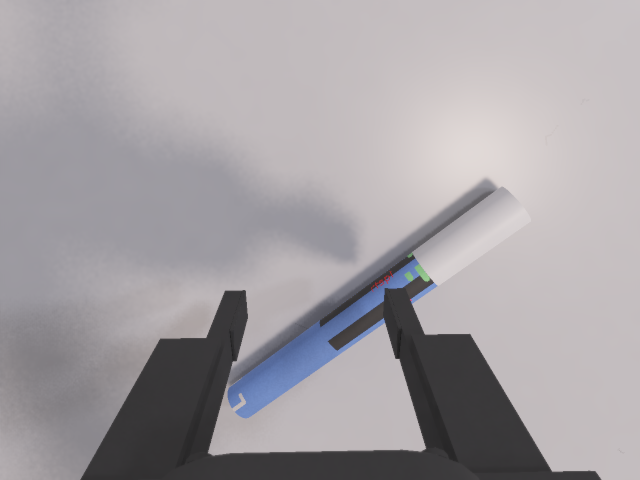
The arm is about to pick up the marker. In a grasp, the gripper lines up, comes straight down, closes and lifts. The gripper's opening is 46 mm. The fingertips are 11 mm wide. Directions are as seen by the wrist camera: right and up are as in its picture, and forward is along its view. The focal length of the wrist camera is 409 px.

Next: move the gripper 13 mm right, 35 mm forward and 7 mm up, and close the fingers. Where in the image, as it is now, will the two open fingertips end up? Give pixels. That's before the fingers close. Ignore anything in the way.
(293, 274) and (402, 273)

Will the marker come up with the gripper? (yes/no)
no
